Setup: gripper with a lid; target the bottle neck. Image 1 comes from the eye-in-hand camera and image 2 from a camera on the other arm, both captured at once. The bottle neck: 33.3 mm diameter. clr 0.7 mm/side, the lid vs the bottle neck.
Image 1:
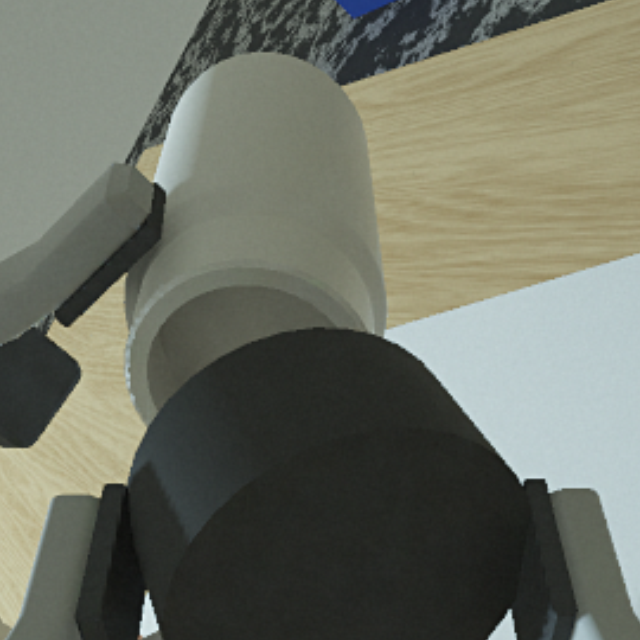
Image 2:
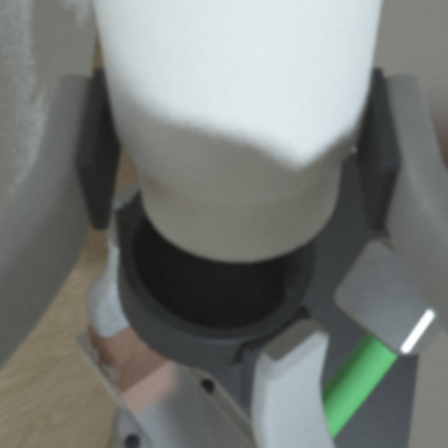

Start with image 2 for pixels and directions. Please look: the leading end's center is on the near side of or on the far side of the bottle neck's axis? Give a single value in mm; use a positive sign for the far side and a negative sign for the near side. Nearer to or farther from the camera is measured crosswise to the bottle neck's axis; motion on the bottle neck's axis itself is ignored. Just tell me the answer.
5
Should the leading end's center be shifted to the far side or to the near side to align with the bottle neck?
near side
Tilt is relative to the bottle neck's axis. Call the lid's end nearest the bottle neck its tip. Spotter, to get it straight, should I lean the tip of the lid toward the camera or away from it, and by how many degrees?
Away from the camera, 15.1°
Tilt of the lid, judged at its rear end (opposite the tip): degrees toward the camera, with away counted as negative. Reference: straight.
-15.1°
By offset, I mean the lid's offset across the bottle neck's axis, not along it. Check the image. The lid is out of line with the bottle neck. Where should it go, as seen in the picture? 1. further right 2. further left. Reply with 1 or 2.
1
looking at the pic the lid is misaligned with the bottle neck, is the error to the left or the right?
to the left
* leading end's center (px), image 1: [298, 485]
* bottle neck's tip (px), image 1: [251, 381]
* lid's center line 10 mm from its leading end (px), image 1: [326, 537]
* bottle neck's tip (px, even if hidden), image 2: [239, 184]
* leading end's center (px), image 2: [219, 242]
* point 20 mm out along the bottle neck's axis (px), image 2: [240, 256]
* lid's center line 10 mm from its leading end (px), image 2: [212, 261]
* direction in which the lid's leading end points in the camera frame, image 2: [0.17, -0.53, -0.83]
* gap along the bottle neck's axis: 22 mm
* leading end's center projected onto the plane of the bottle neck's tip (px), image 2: [216, 165]
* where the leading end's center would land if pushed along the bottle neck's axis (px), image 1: [299, 382]
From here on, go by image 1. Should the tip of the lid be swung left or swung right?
It should be swung right.
